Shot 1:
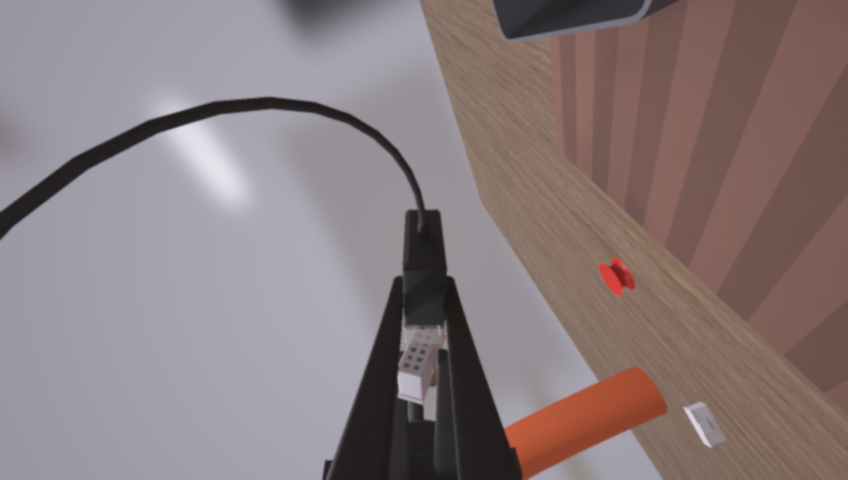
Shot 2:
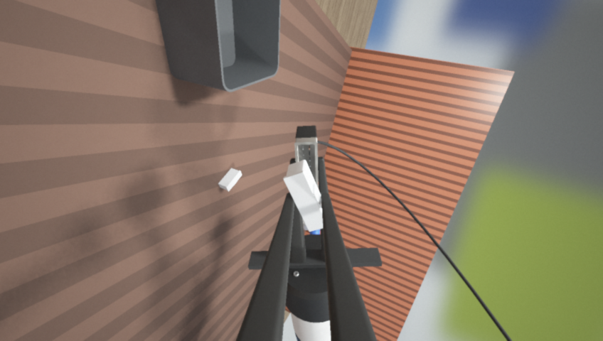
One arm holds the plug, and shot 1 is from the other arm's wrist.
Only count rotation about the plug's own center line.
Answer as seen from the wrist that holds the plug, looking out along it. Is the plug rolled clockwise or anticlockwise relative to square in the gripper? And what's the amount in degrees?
22° anticlockwise
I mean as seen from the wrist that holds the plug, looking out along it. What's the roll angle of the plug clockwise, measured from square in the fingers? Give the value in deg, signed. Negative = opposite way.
-22
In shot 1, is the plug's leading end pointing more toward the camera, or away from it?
toward
